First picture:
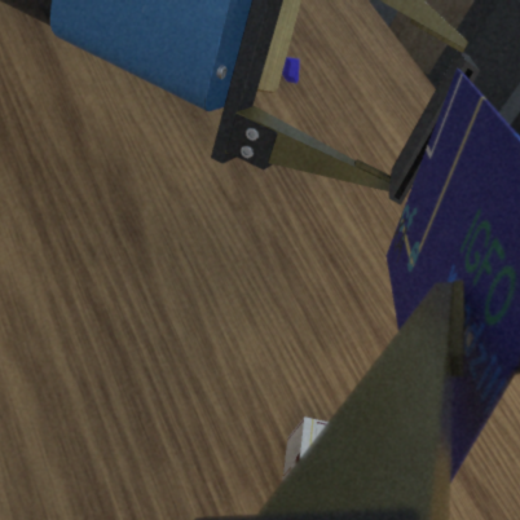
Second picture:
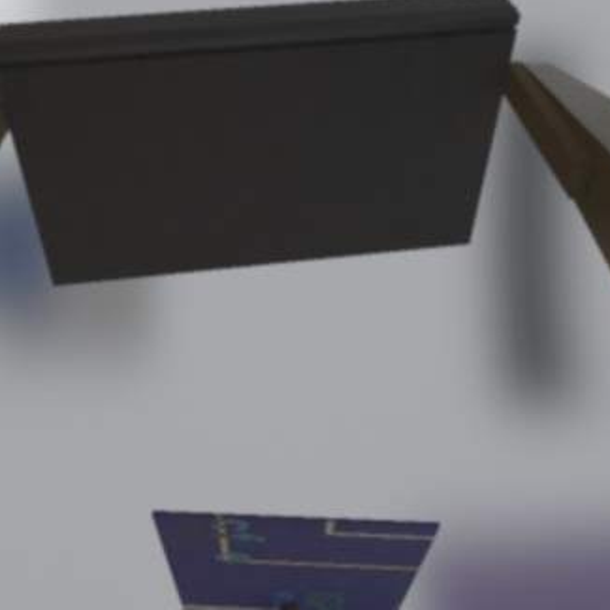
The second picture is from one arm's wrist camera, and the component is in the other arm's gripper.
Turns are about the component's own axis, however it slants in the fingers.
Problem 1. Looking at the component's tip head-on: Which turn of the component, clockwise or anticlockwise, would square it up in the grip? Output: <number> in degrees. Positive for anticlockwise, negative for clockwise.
-27
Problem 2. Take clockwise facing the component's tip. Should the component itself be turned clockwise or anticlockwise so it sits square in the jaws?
clockwise
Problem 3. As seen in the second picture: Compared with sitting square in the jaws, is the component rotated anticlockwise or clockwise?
anticlockwise
